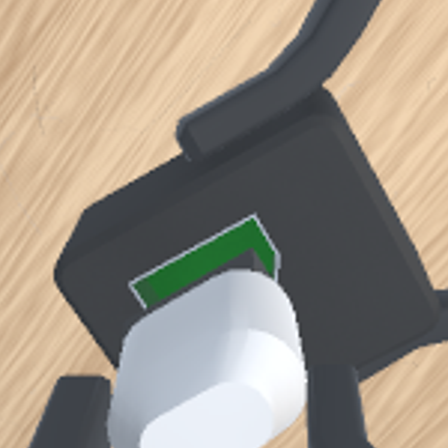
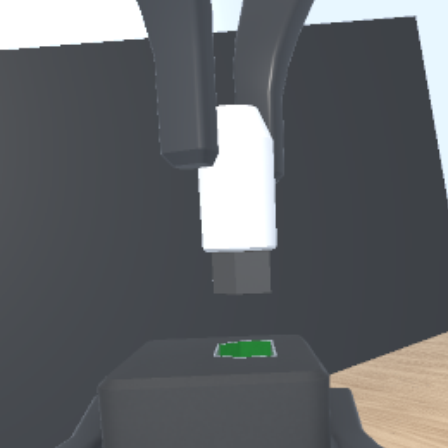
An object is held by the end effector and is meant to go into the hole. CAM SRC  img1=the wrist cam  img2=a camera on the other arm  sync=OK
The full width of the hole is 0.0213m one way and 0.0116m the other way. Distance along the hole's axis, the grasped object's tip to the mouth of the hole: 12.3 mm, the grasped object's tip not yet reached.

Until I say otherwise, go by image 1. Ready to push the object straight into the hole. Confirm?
Yes. It's lined up and straight, so push it straight in.
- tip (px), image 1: [209, 314]
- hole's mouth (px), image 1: [211, 282]
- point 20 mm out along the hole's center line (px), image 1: [206, 337]
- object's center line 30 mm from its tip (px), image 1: [207, 415]
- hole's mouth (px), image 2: [245, 348]
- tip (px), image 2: [241, 290]
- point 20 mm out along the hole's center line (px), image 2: [240, 252]
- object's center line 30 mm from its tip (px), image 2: [234, 137]
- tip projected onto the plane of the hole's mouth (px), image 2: [244, 348]
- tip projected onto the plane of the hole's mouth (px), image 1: [212, 282]

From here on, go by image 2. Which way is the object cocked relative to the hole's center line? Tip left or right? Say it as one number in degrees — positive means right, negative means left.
0
